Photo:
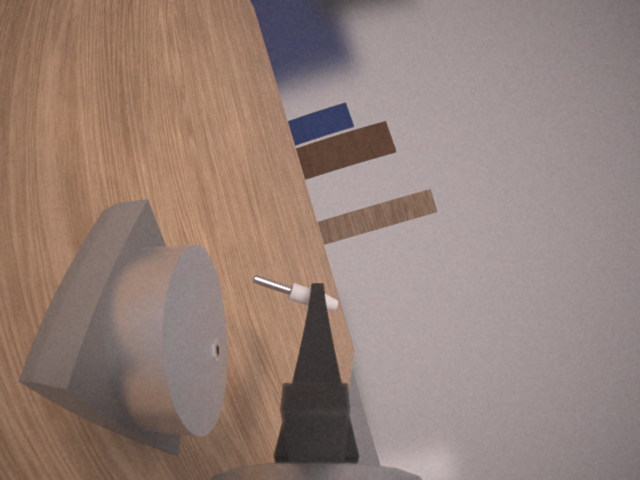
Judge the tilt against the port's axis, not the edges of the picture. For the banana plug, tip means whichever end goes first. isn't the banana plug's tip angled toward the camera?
yes
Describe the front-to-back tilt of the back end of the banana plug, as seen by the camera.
Leaning away from the camera
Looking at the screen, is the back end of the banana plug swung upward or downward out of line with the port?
downward
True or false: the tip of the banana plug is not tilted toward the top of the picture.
False
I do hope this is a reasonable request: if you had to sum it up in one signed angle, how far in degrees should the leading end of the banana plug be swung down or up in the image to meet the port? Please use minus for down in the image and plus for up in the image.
-20°
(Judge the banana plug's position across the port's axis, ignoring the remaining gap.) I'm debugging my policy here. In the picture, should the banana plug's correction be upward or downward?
Downward
